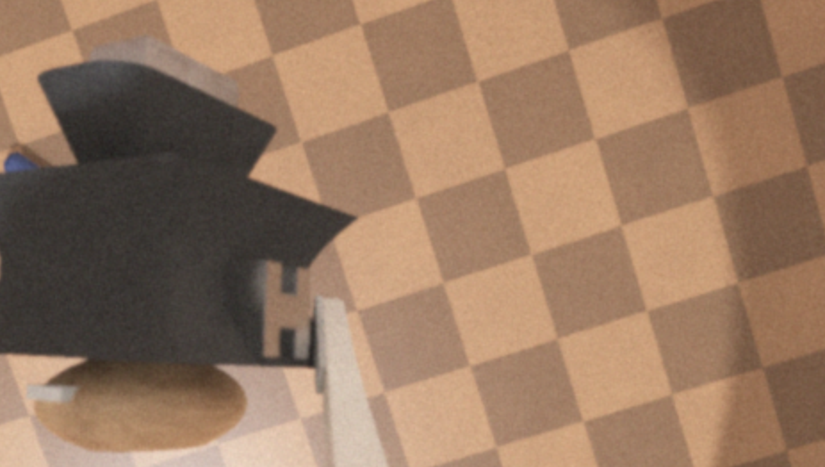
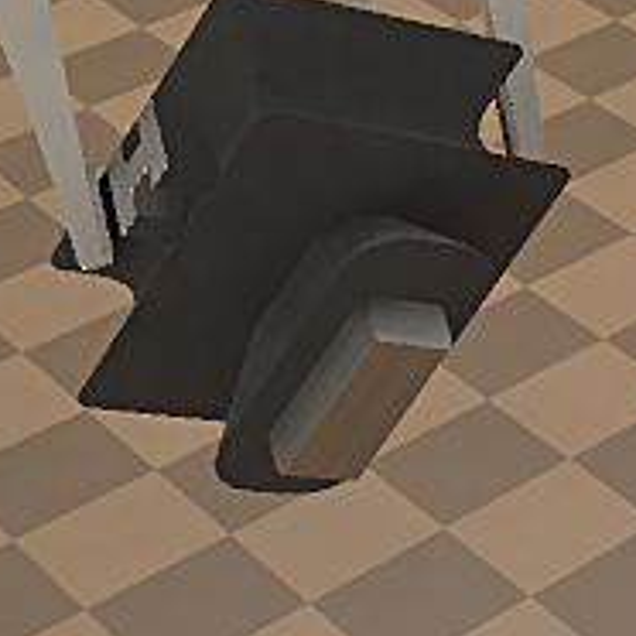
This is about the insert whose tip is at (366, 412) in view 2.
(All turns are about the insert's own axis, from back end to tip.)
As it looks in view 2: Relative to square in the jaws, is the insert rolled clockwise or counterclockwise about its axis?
Clockwise

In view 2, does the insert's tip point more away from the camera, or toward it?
Toward
